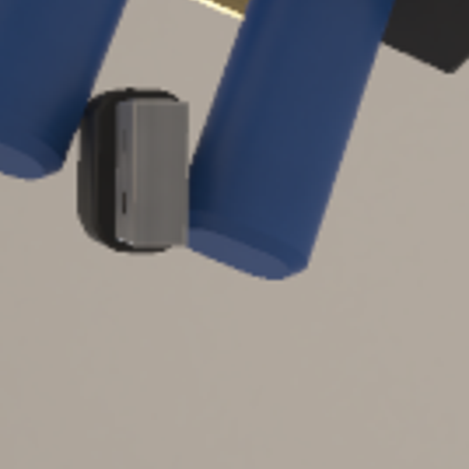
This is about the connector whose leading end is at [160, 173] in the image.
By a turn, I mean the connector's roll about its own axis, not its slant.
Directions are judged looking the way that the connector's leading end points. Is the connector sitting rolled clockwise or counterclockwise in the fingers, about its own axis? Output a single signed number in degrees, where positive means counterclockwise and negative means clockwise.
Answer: -22
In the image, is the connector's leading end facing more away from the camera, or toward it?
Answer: toward
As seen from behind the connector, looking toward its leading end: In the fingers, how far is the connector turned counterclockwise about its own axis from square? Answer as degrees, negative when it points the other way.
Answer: -22
